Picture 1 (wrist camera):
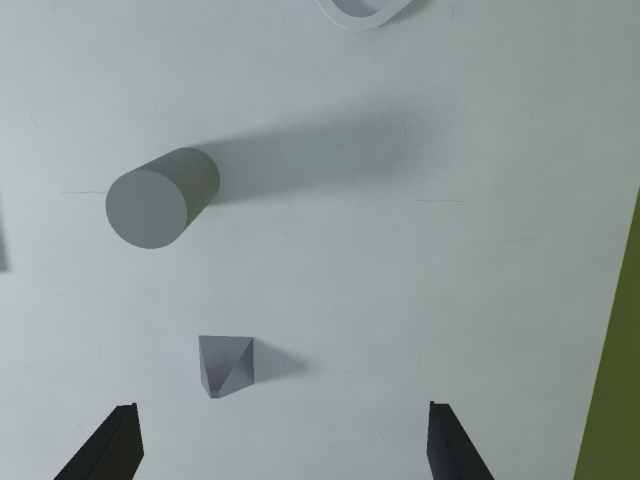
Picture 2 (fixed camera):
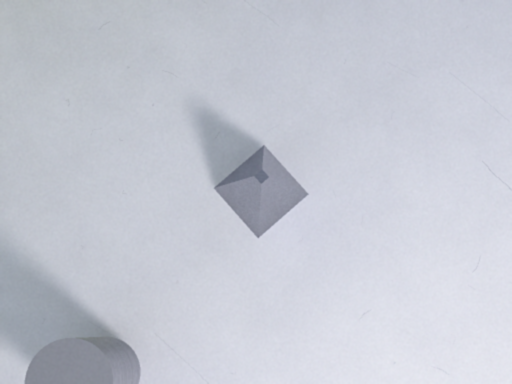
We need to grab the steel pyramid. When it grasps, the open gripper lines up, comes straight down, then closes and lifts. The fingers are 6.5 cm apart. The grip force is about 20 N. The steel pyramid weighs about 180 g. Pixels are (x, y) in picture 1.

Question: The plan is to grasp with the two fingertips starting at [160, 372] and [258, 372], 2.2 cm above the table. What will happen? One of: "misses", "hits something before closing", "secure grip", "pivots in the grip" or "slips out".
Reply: secure grip
